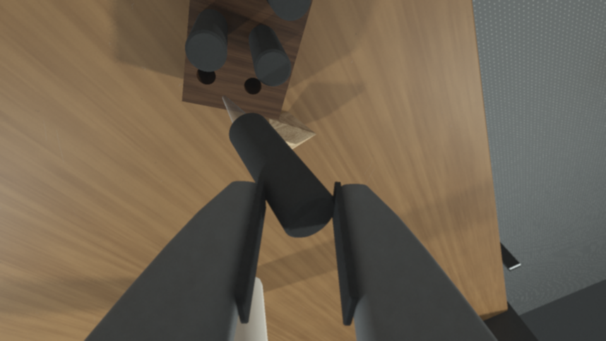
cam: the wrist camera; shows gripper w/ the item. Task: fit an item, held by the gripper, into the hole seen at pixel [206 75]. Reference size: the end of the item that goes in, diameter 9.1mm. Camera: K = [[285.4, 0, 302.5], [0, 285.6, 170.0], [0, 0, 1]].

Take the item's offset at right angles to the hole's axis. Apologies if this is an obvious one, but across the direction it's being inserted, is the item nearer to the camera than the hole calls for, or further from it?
nearer
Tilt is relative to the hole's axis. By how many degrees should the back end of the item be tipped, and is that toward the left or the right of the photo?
16.2°, toward the left.
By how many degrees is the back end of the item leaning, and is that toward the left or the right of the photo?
16.2°, toward the right.
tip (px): [224, 97]
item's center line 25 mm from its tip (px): [241, 121]
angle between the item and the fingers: 28.5 degrees
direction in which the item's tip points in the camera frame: [-0.47, -0.56, 0.68]
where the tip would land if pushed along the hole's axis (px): [225, 67]
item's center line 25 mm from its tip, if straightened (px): [223, 123]
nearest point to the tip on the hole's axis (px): [200, 107]
